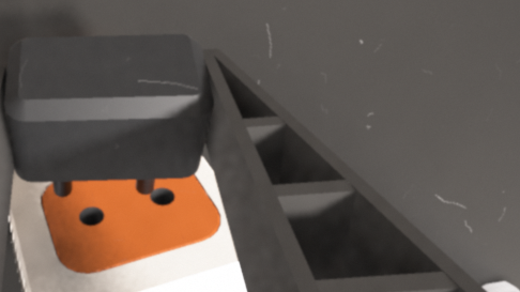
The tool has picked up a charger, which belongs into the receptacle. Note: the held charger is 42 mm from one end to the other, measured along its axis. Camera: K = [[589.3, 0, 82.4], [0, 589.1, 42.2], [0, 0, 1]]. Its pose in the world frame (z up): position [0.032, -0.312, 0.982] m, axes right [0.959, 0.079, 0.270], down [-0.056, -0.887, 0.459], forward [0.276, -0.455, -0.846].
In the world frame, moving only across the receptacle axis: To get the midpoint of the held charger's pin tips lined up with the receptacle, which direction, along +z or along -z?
-z

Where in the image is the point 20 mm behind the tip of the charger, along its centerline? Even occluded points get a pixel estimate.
(105, 137)

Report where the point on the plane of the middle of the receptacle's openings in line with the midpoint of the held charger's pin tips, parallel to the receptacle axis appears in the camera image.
(107, 228)

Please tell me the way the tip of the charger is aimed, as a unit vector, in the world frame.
[0.16, -0.95, -0.27]

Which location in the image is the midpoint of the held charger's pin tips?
(103, 188)

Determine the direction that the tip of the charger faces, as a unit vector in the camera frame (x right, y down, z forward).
[0.01, 0.71, 0.71]

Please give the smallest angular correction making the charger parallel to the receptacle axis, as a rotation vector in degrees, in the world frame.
[-15, -3, 0]

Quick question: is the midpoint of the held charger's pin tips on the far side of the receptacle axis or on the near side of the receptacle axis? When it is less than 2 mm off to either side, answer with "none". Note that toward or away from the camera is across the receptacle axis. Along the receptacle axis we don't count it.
near side

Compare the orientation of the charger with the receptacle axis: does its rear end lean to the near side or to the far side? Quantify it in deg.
15° to the near side

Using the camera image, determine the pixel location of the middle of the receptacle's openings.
(127, 206)

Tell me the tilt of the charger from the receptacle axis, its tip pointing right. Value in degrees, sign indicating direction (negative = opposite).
-4

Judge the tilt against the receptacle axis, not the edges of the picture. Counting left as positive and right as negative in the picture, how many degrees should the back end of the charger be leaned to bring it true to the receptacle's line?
4°

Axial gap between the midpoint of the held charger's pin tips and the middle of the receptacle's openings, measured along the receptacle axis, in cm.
1.31 cm

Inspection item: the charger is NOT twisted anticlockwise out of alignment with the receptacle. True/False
True

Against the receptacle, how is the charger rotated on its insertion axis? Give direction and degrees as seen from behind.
Clockwise 15°

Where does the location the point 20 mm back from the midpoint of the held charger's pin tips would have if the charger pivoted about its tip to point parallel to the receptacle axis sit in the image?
(97, 120)

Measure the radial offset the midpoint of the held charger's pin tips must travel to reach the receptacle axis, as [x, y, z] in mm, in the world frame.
[6.9, 1.2, -5.3]

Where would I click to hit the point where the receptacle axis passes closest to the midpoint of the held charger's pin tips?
(124, 167)

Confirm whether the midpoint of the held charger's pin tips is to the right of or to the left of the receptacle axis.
left

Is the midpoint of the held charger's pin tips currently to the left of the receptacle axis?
yes
